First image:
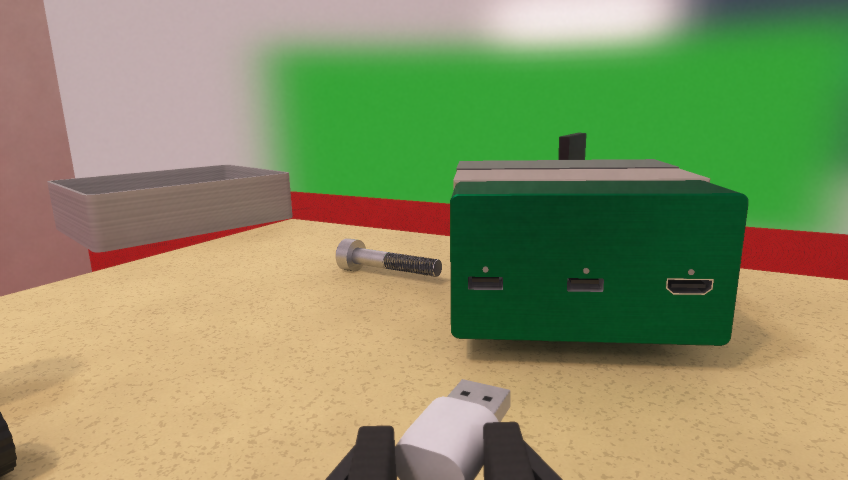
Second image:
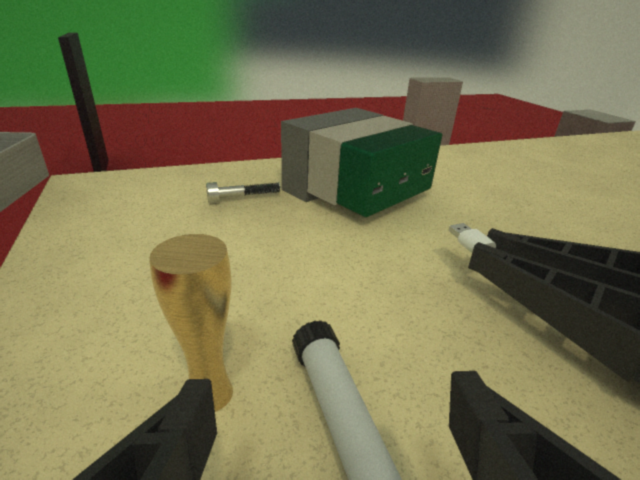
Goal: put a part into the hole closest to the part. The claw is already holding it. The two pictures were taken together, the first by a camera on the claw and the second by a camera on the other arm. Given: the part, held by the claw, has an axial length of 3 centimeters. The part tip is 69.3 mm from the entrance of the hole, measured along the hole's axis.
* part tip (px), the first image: x=485, y=392
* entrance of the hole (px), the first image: x=485, y=283
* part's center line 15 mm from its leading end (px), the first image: x=459, y=428
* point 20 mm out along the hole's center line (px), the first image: x=485, y=303
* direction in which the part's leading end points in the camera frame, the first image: [0.47, -0.25, 0.85]
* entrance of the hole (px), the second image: x=377, y=189
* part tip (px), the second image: x=455, y=226
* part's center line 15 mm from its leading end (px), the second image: x=470, y=238
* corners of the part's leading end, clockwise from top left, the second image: x=449, y=225, x=463, y=222, x=462, y=228, x=447, y=230
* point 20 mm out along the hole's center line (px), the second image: x=398, y=198
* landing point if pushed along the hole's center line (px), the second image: x=377, y=193
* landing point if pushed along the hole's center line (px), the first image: x=484, y=291
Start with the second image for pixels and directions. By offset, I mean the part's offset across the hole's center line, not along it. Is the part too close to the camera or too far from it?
Too far
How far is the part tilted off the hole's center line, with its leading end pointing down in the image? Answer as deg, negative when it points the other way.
-11
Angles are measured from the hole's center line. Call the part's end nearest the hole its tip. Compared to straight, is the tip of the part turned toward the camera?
No
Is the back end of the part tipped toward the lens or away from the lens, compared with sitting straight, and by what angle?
Toward the lens, 19°
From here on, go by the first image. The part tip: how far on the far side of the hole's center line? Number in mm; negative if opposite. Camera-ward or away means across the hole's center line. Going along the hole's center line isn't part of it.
3.0
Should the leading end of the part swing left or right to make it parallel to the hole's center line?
left
